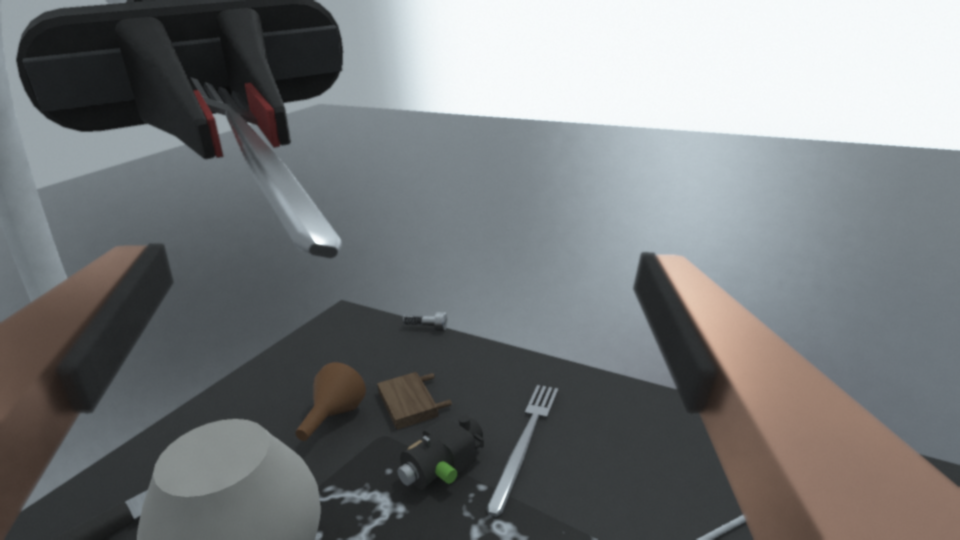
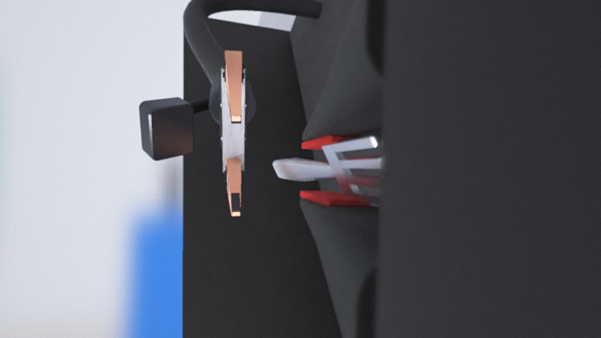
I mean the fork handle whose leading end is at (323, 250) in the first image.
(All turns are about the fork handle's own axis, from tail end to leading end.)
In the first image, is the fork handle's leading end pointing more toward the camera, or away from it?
Toward

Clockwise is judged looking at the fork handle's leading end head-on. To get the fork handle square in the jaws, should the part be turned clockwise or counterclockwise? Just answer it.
Counterclockwise

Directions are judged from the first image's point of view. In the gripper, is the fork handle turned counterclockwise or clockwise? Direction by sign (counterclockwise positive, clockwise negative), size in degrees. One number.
-28

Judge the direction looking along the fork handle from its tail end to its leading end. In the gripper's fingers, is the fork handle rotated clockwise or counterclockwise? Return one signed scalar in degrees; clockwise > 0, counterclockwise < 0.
-28
